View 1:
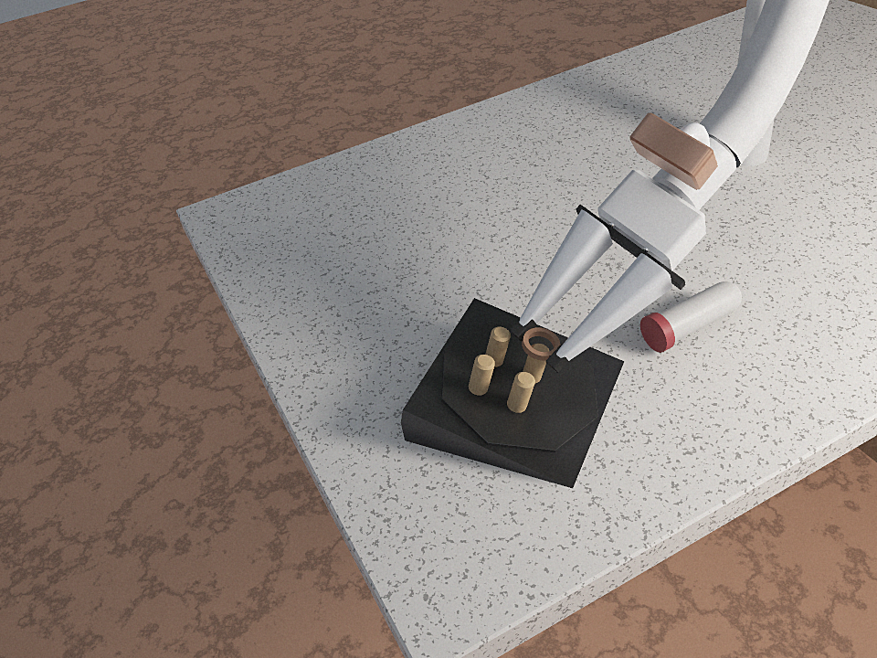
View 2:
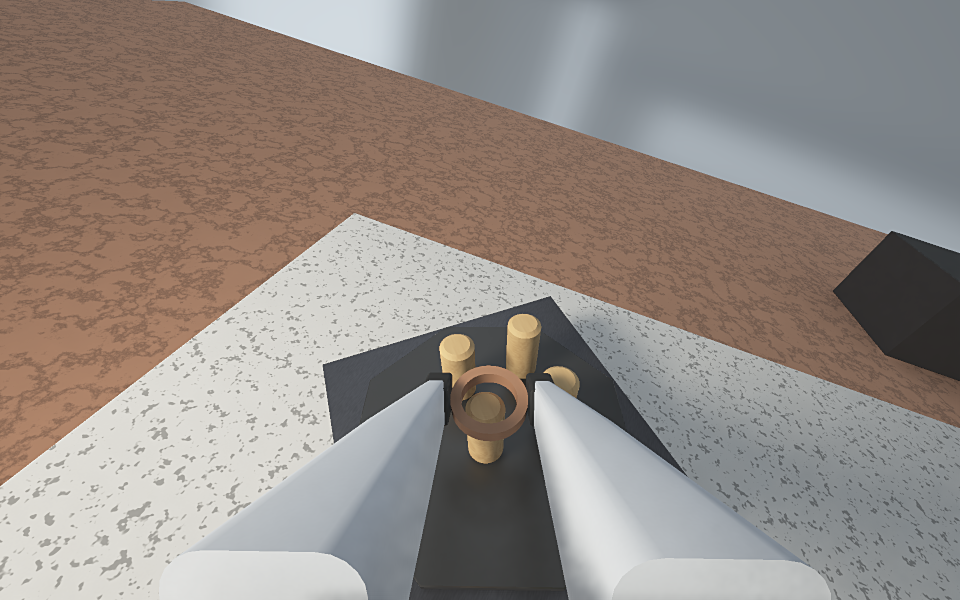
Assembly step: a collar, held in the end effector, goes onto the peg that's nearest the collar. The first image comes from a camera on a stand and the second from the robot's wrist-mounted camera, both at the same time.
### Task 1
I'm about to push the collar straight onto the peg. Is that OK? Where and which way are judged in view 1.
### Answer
Yes. It's lined up and straight, so slide it straight on.
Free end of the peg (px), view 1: [540, 349]
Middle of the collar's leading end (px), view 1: [540, 346]
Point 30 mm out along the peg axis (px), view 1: [549, 323]
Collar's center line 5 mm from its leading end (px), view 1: [541, 342]
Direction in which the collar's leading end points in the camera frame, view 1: [-0.13, 0.67, 0.73]
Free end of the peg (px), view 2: [485, 406]
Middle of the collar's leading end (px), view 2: [489, 405]
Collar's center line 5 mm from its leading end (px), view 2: [489, 398]
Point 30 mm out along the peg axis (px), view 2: [484, 359]
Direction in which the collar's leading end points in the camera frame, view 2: [0.02, 0.71, 0.70]
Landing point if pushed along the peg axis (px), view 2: [489, 407]
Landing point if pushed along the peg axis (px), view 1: [539, 347]
